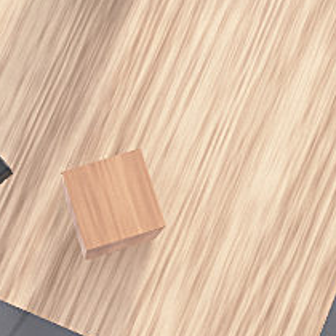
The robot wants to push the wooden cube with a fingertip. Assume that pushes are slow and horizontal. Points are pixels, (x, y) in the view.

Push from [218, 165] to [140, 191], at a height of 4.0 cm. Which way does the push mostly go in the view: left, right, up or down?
left

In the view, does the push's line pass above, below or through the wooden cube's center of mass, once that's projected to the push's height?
Through it

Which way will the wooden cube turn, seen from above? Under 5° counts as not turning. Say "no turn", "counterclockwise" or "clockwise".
no turn
